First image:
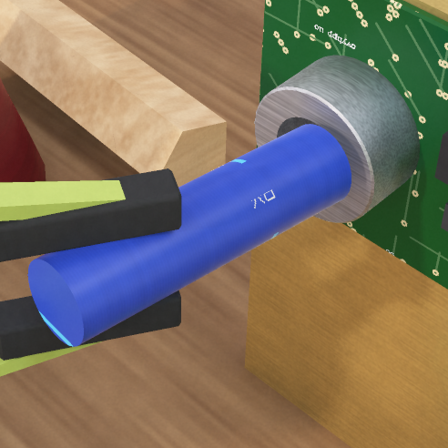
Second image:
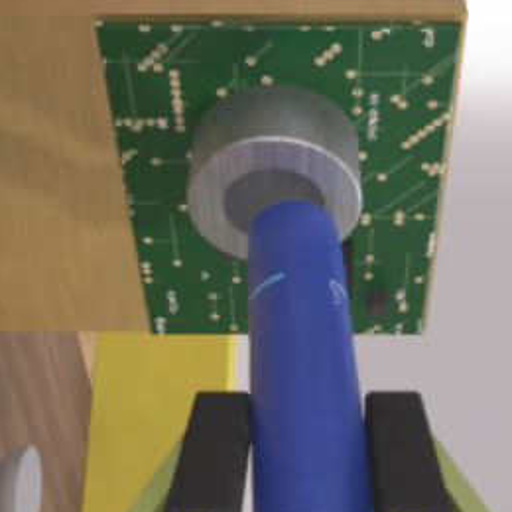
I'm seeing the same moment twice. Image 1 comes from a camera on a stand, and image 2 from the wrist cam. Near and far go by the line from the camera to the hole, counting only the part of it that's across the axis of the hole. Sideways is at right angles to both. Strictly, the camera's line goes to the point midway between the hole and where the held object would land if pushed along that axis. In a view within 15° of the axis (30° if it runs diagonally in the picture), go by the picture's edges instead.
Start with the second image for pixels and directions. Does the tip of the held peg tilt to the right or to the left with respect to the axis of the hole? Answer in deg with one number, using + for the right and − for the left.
-3.2
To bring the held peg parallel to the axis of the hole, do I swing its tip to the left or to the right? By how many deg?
Right, 3.2°
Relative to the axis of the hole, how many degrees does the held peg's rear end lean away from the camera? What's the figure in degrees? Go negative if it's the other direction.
-6.1
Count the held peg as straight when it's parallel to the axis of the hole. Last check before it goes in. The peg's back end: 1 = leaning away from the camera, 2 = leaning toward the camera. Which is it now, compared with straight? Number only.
2
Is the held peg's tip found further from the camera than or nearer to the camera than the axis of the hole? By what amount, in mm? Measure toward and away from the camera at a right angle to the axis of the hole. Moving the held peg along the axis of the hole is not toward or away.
Further, 4.1 mm
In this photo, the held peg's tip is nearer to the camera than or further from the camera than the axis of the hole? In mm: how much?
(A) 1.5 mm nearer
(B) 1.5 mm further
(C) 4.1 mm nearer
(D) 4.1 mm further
D
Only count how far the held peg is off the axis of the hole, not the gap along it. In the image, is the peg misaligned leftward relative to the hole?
No
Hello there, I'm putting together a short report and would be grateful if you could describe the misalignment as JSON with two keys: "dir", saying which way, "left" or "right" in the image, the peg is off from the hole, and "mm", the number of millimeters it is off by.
{"dir": "right", "mm": 3.1}
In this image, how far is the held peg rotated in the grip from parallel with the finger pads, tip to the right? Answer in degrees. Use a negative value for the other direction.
-3.5
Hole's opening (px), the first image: (310,157)
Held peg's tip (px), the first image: (320,163)
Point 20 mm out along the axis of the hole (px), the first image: (233,213)
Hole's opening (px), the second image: (274,205)
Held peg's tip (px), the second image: (293,237)
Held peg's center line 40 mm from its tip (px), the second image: (308,440)
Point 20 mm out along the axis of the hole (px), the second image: (270,303)
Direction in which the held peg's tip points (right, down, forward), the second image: [-0.06, -0.64, 0.77]
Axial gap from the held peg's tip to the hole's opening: 2.7 mm
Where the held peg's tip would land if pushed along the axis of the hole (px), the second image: (293,225)
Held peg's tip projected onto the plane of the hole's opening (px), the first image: (330,155)
